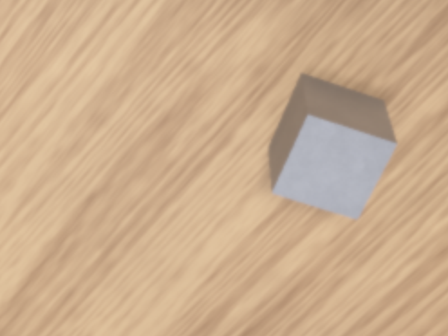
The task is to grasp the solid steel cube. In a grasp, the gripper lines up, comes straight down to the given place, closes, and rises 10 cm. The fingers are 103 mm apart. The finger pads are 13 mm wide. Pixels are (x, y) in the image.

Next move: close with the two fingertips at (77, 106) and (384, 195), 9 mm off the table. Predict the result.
A finger catches its edge, and pushes it aside.
